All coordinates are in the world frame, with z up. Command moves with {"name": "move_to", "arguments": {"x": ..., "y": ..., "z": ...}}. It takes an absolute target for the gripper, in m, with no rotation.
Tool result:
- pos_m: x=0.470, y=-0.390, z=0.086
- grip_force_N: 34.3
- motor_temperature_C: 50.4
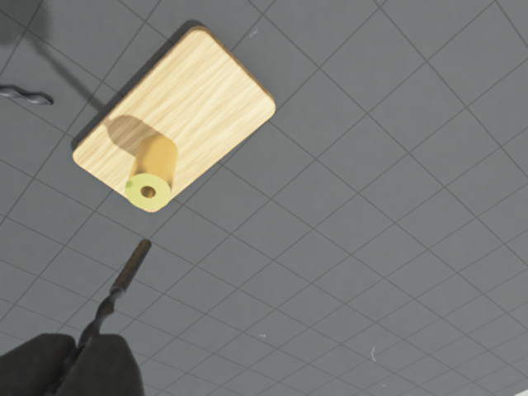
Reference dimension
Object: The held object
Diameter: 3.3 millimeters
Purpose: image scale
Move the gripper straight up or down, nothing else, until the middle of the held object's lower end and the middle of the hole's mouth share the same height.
{"name": "move_to", "arguments": {"x": 0.470, "y": -0.390, "z": 0.067}}
